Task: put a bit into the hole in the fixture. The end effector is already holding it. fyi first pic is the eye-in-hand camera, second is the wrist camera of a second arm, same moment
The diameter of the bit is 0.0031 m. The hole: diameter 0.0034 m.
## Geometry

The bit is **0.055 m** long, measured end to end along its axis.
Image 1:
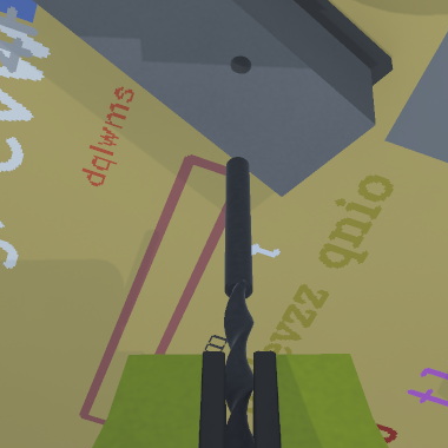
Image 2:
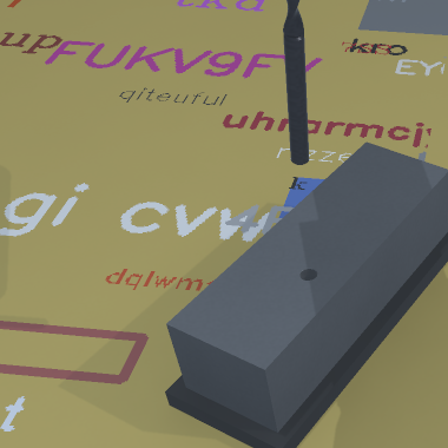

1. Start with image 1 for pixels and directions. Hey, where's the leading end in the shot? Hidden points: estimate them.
(237, 165)
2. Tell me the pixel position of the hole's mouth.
(240, 65)
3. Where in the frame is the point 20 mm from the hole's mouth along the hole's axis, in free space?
(229, 135)
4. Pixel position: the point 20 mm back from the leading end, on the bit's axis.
(238, 264)
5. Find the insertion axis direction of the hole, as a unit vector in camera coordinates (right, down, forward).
[0.10, -0.55, 0.83]
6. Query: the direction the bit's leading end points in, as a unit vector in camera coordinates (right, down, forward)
[0.01, -0.51, 0.86]
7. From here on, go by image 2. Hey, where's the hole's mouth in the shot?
(308, 274)
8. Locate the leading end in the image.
(300, 160)
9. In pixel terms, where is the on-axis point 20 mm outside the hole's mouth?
(297, 193)
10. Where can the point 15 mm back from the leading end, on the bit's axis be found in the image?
(296, 87)
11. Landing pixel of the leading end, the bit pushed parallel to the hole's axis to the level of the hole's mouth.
(315, 280)
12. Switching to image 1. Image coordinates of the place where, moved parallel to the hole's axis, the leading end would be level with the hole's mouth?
(252, 60)
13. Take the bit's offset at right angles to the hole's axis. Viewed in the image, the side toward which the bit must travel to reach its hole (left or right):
Left
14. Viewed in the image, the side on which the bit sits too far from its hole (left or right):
Right
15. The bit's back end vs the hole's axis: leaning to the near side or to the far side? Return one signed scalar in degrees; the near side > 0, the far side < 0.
4
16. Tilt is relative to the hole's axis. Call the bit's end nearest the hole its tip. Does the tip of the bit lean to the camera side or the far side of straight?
It leans to the far side, by 4°.
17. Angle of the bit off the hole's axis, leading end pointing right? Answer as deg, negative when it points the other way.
-5
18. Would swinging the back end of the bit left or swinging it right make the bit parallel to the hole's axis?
left
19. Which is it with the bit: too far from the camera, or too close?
Too close to the camera, 1 mm.
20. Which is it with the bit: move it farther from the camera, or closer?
Move it farther from the camera, 1 mm.
